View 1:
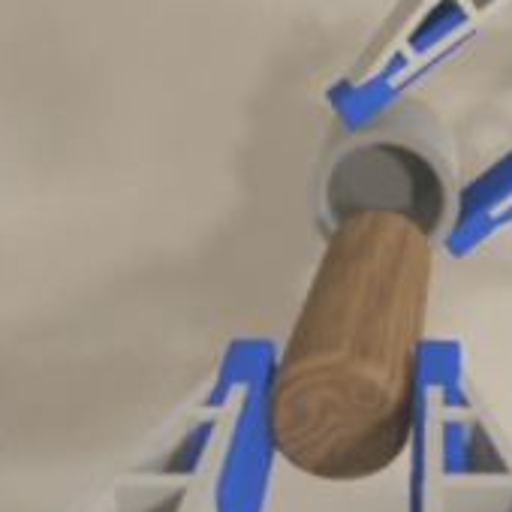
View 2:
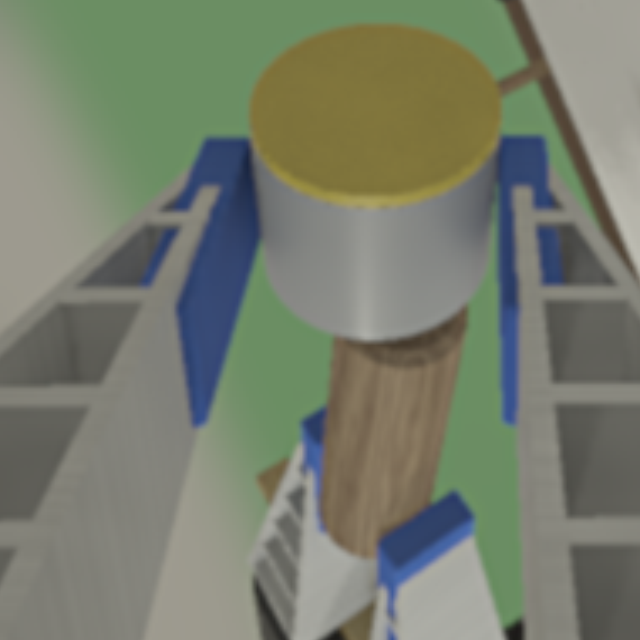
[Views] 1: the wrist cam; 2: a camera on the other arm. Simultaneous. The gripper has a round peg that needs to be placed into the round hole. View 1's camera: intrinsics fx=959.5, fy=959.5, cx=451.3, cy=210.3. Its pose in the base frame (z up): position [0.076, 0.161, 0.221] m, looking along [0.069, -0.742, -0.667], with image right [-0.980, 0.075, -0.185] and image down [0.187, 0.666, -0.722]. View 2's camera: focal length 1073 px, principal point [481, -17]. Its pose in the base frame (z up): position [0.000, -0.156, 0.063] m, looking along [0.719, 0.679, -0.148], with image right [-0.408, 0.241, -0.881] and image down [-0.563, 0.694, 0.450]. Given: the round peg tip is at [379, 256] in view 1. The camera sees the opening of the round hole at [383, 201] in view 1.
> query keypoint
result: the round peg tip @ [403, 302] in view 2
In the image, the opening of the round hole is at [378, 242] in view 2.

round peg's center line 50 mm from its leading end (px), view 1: [351, 364]
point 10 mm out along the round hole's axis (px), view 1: [381, 218]
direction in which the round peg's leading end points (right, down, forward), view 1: [0.03, -0.33, 0.94]
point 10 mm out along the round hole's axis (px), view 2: [378, 281]
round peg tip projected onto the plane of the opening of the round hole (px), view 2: [404, 228]
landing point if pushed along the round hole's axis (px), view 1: [384, 220]
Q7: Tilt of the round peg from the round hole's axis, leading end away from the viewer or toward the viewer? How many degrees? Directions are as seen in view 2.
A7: 0°
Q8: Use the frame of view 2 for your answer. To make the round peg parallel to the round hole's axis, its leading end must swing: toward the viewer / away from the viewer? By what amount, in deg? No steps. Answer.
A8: 0°
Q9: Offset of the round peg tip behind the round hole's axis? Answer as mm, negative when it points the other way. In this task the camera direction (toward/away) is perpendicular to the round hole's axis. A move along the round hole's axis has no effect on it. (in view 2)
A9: 2.8
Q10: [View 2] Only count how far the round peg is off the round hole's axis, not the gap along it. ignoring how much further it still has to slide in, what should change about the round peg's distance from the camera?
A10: make it closer
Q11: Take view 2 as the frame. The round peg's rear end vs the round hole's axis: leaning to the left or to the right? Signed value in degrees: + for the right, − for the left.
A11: -5
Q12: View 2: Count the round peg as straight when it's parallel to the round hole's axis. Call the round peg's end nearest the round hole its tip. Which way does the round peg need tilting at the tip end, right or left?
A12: Left
